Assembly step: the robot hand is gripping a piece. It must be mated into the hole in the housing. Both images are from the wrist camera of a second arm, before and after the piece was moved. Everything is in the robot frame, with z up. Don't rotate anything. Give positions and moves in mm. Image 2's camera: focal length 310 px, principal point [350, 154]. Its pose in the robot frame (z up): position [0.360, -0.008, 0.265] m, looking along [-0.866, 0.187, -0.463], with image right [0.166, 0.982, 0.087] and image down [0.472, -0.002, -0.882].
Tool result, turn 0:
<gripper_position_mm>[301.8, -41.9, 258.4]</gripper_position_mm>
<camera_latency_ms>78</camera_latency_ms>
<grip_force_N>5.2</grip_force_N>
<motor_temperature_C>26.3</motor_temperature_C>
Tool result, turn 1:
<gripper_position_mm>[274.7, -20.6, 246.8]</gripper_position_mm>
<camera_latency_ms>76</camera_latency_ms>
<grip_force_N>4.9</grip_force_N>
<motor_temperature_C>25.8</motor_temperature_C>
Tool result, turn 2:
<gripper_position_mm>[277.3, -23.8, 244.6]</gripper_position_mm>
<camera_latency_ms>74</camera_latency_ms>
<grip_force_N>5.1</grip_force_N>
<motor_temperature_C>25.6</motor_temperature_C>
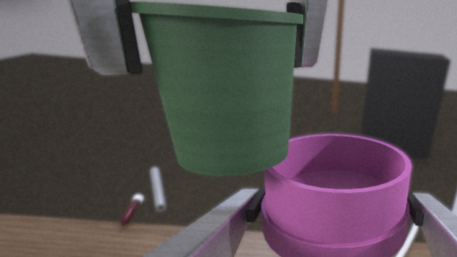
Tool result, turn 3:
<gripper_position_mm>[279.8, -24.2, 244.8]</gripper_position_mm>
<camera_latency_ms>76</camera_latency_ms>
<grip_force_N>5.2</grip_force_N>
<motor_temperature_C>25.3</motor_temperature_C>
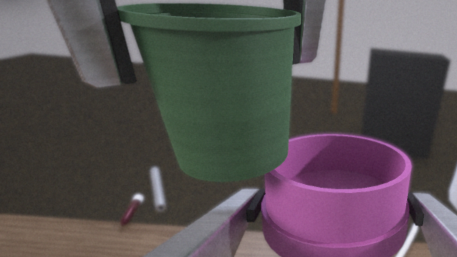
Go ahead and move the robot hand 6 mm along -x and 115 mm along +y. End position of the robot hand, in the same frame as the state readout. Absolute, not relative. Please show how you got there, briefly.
Now at [279.8, -24.2, 244.8]
Move by [-6.0, 115.0, 0.0]
x: 279.8 - 6.0 = 273.8
y: -24.2 + 115.0 = 90.8
z: 244.8 + 0.0 = 244.8
Final answer: [273.8, 90.8, 244.8]

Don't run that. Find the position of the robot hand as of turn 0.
[301.8, -41.9, 258.4]
